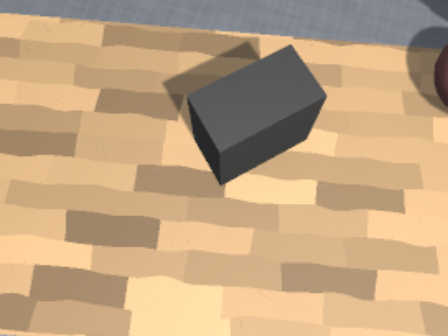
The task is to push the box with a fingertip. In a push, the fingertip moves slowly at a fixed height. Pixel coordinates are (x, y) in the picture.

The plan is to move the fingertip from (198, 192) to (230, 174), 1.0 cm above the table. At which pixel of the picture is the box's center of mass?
(253, 120)

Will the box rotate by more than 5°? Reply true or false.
true
